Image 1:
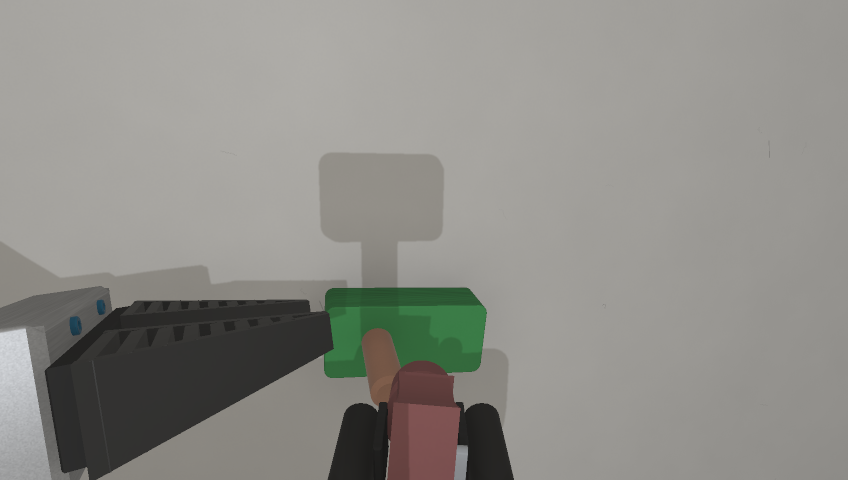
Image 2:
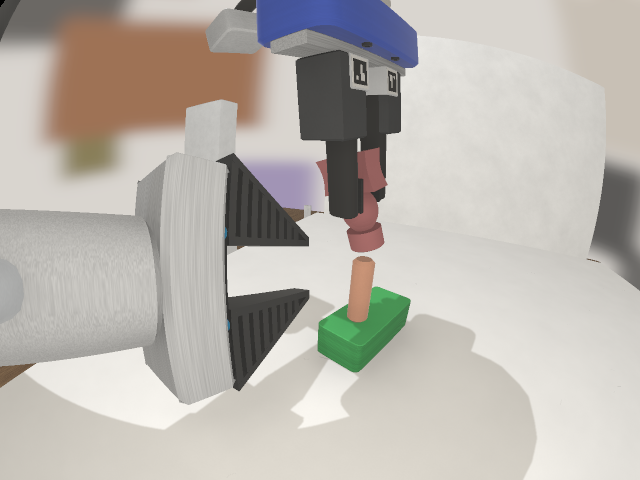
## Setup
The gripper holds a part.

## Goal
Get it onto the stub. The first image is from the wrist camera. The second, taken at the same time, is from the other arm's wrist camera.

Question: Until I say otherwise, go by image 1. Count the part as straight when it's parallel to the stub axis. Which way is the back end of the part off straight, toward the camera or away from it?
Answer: Toward the camera, by 16°.
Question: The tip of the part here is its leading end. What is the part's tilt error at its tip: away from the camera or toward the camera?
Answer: The tip is off by 16° away from the camera.
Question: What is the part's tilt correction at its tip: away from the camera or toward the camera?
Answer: The tip needs 16° toward the camera.
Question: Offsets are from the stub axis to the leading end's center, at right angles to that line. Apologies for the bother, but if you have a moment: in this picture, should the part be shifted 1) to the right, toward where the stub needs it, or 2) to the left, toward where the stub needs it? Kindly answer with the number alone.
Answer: 2
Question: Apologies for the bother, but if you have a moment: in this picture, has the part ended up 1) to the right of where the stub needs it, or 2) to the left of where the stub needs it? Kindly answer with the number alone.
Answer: 1
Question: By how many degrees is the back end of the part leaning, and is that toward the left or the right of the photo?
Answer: 8°, toward the left.
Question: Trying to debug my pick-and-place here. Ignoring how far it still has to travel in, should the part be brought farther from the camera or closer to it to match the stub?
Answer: Farther
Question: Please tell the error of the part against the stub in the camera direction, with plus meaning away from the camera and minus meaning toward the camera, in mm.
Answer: -1 mm
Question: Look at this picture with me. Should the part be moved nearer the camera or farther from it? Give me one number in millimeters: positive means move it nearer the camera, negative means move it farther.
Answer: -1 mm
